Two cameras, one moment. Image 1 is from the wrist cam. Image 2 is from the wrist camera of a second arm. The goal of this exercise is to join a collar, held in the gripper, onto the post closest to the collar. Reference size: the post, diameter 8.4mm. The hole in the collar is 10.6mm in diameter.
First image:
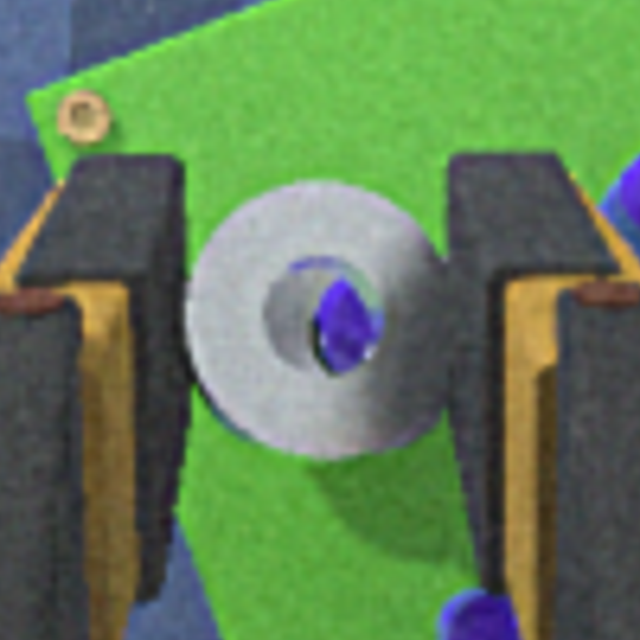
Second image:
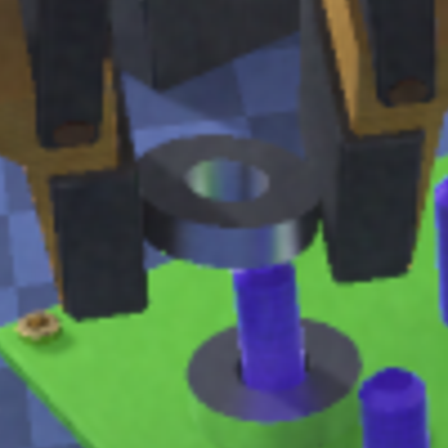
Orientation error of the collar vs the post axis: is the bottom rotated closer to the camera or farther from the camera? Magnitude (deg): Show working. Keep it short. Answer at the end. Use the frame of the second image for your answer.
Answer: If it were straight, the collar would be seen about 57° from end-on
It's seen about 60° from end-on
Its tail end leans 60 - 57 = 3° farther from the camera, so its bottom points closer to the camera
Answer: Closer, 3°

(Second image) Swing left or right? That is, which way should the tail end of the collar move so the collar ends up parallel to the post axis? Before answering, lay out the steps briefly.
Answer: Bottom at (224, 222)
10 mm back along its center line: (229, 153)
If it were straight, that would be at (216, 155)
The difference has a component of 12.7 px right
At about 7.98 px/mm, that's 12.7 / 7.98 = 1.6 mm
Its tail end leans asin(1.6 / 10) = 9° that way, so its bottom points left
Answer: Left

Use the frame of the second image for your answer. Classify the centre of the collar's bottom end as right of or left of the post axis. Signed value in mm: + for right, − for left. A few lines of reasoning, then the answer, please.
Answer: Bottom at (224, 222), post at (262, 261)
Gap along the axis ≈ 8.3 mm
Pushed straight on, it lands at (231, 275)
Its miss has a component of 32.5 px left
Scale that way ≈ 7.67 px/mm
Offset = 32.5 / 7.67 = 4.2 mm
Answer: -4.2

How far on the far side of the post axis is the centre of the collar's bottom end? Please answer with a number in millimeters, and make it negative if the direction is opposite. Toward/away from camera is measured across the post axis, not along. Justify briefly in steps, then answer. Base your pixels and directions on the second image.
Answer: Bottom at (224, 222), post at (262, 261)
Gap along the axis ≈ 8.3 mm
Pushed straight on, it lands at (231, 275)
Its miss has a component of 11.1 px closer to the camera
Scale that way ≈ 4.36 px/mm
Offset = 11.1 / 4.36 = 2.5 mm
Answer: -2.5
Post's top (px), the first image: (361, 313)
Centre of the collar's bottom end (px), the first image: (313, 327)
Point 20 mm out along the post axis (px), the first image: (362, 284)
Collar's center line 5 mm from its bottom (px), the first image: (321, 318)
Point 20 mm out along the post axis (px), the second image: (247, 130)
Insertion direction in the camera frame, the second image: [0.01, 0.73, 0.68]
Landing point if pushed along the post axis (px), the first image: (314, 337)
